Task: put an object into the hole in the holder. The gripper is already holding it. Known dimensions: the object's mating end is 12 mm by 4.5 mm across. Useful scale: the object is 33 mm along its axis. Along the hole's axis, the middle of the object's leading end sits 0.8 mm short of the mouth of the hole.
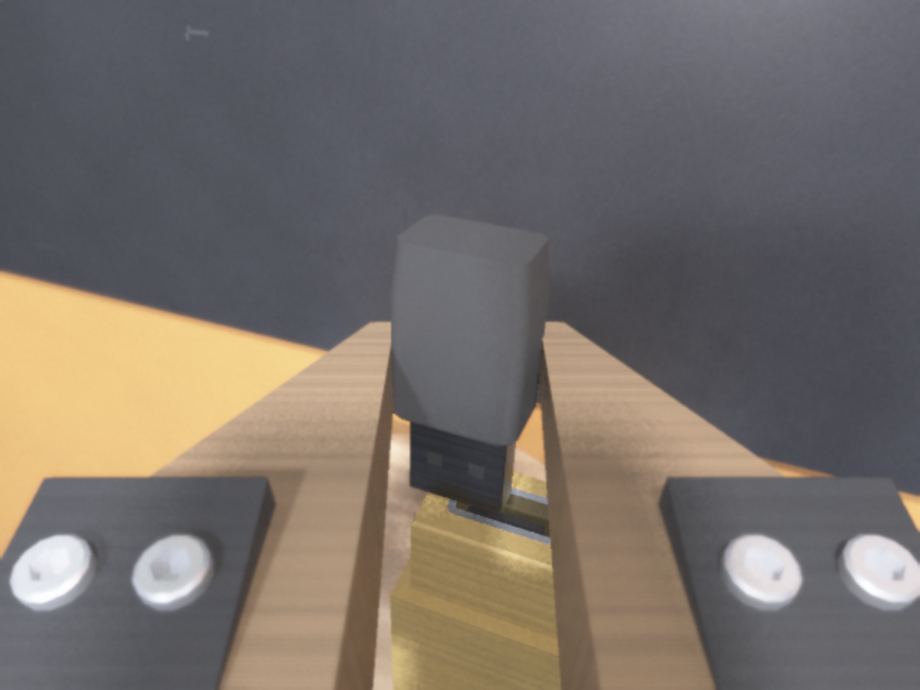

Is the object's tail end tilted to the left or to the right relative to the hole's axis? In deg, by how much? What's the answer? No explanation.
0°
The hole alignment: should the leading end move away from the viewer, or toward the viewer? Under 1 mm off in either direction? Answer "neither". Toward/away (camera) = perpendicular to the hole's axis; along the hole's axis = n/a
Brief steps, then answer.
Leading end at (460, 490), hole at (508, 508)
Gap along the axis ≈ 0.8 mm
Pushed straight in, it lands at (459, 494)
Its miss has a component of 9.0 px away from the viewer
Scale that way ≈ 6.23 px/mm
Offset = 9.0 / 6.23 = 1.4 mm
=> toward
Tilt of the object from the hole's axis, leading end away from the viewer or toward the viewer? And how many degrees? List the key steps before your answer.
Leading end at (460, 490)
30 mm back along its center line: (472, 267)
If it were straight, that would be at (472, 281)
The difference has a component of 16.4 px away from the viewer
At about 5.1 px/mm, that's 16.4 / 5.1 = 3.2 mm
Its tail end leans asin(3.2 / 30) = 6° that way, so its leading end points toward the viewer
=> 6° toward
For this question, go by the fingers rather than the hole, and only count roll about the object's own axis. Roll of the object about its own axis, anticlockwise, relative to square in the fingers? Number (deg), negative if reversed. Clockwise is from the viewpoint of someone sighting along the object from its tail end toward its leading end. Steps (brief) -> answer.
Across its leading end, its midline runs from (415, 476) to (506, 503)
Square in the fingers, that would run from (411, 488) to (508, 491)
So it's rolled about 21° clockwise
=> -21
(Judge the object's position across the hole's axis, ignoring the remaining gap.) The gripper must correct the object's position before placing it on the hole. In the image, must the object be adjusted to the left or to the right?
To the right
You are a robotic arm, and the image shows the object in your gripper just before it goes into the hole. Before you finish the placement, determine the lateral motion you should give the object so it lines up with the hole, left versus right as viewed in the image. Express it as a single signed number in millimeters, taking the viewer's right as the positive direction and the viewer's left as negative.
+6.1 mm
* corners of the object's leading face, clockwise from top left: (423, 466), (511, 492), (500, 516), (408, 487)
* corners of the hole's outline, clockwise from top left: (467, 480), (561, 509), (552, 538), (454, 507)
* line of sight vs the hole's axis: 41°
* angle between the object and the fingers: 103°
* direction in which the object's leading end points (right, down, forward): [-0.05, 0.86, 0.50]
